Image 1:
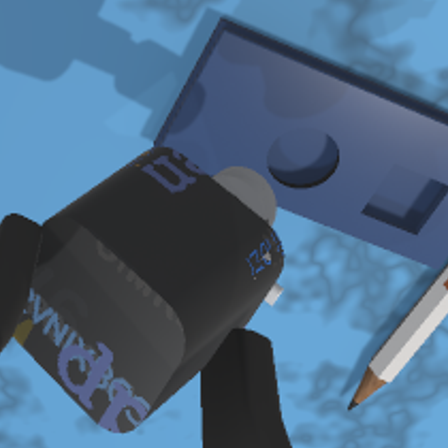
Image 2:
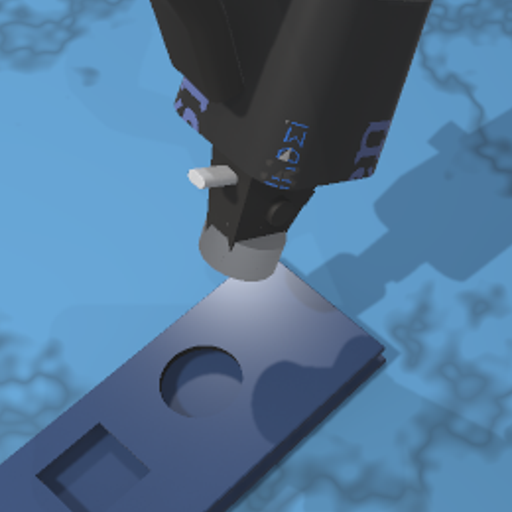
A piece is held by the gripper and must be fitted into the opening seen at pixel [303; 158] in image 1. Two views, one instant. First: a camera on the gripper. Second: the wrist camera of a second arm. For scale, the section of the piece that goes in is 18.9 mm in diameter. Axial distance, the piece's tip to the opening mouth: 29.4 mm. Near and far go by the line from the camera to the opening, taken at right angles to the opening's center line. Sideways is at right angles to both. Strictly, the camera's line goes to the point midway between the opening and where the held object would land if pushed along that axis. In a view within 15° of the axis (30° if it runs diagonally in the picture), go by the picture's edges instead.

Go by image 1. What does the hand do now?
Swing the piece's rear end 24° to the right and 25° away from the viewer, pivoting on its tip. Move the piece 18.8 mm to the right and 12.0 mm away from the viewer. Then slide it straight in.
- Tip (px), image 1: [243, 201]
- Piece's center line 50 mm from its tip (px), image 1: [149, 274]
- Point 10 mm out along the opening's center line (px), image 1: [309, 178]
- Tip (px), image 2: [236, 258]
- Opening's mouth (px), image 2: [201, 380]
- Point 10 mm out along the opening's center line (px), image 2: [192, 362]
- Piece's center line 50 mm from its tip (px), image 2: [304, 67]
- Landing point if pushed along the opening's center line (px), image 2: [256, 321]
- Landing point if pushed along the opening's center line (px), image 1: [232, 139]
